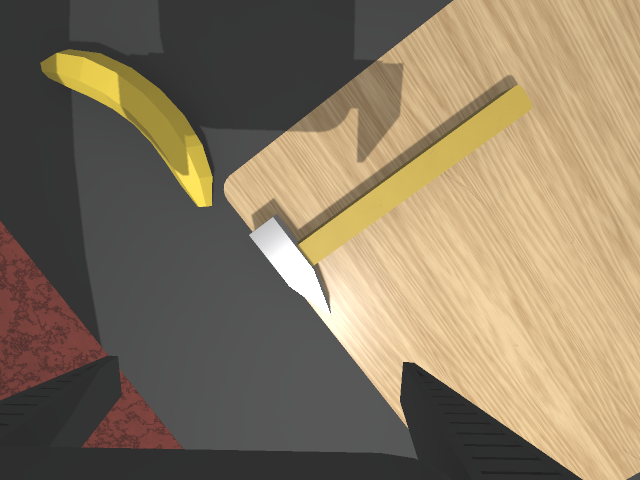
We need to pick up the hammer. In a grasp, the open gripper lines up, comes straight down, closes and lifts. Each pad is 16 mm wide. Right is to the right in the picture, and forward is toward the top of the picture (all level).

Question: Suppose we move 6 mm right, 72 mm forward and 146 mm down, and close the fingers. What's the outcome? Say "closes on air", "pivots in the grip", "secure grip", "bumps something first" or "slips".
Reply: bumps something first

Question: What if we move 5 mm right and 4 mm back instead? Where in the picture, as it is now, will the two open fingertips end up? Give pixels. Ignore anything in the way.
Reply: (135, 385) and (414, 391)

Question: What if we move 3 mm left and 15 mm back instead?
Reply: (117, 411) and (392, 416)
